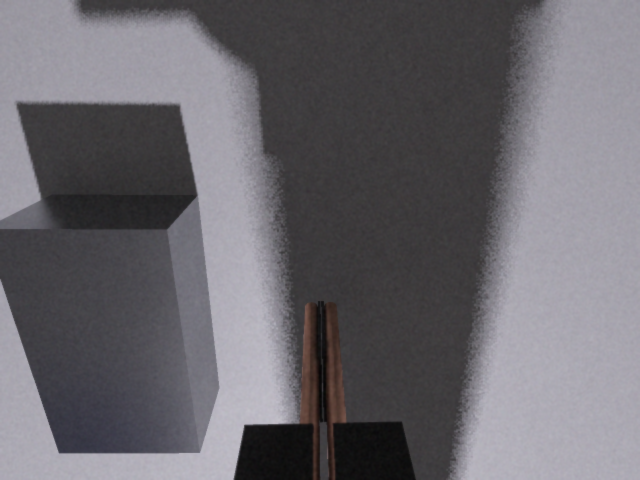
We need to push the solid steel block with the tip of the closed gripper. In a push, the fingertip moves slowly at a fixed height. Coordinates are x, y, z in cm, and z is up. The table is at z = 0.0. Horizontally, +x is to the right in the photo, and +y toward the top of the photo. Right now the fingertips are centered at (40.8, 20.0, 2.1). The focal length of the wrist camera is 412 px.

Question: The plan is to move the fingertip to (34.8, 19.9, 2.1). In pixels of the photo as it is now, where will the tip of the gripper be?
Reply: (135, 333)

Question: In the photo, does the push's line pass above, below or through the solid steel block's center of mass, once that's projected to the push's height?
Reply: Through it

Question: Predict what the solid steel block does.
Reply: It slides along with almost no turn.
